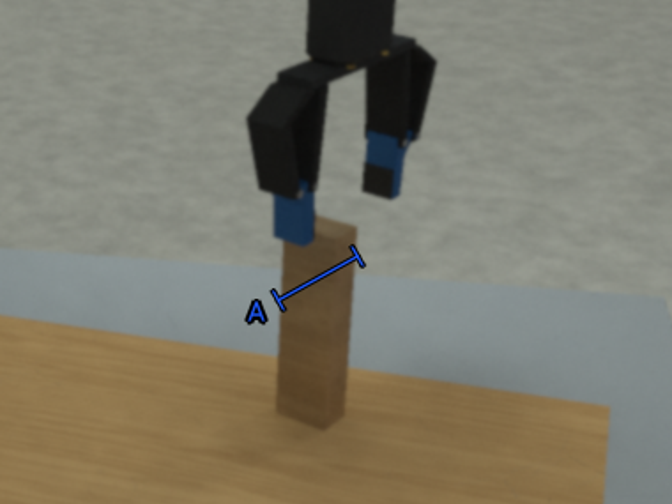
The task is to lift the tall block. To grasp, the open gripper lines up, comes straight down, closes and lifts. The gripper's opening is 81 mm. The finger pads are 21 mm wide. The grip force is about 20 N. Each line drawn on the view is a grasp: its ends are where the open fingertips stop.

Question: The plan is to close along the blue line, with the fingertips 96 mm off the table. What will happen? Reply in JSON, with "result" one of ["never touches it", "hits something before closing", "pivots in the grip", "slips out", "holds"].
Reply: {"result": "holds"}
